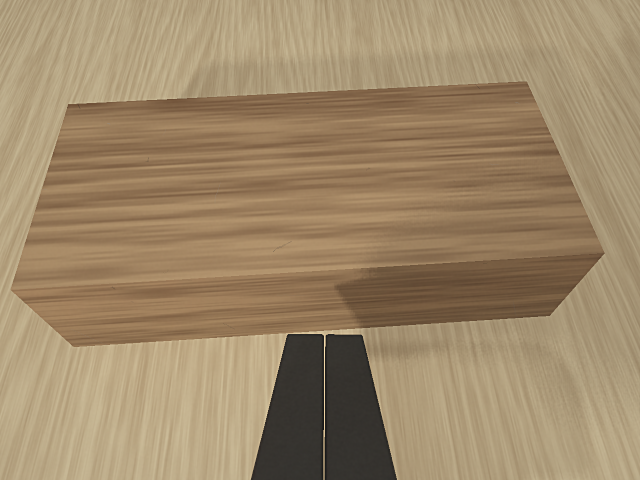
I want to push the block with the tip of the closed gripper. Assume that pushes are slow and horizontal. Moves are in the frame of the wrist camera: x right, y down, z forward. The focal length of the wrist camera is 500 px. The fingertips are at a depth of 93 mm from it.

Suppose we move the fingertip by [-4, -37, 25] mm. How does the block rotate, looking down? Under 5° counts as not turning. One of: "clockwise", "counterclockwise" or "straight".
straight

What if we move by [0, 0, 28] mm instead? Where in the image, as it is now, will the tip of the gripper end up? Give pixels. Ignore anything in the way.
[323, 354]
